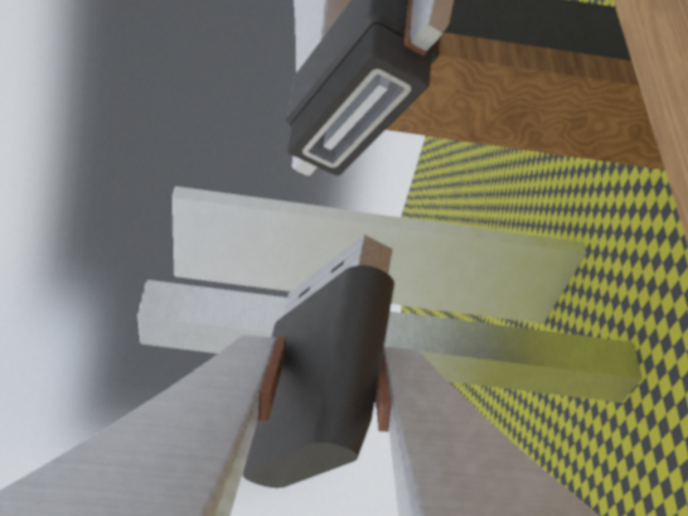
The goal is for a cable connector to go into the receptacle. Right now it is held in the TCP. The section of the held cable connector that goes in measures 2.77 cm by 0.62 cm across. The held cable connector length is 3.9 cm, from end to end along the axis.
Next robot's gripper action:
Swing the cable connector's tail end 4 degrees to the right, pivoting on its leading end. Move the cable connector 0.8 mm to the left and 2.1 mm nearer to the camera. Then push it straight in.
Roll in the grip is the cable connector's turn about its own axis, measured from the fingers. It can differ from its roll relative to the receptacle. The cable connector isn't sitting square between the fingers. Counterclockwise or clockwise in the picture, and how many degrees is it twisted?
Clockwise, 29°
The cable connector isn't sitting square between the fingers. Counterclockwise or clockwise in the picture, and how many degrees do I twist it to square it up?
Counterclockwise, 29°
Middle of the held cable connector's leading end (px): [337, 271]
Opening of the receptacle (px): [353, 122]
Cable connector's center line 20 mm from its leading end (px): [317, 365]
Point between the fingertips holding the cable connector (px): [329, 351]
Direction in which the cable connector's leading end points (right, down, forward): [0.19, -0.85, 0.49]
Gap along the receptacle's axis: 35.5 mm
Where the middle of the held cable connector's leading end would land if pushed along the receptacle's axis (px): [356, 129]
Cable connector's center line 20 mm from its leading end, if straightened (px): [325, 367]
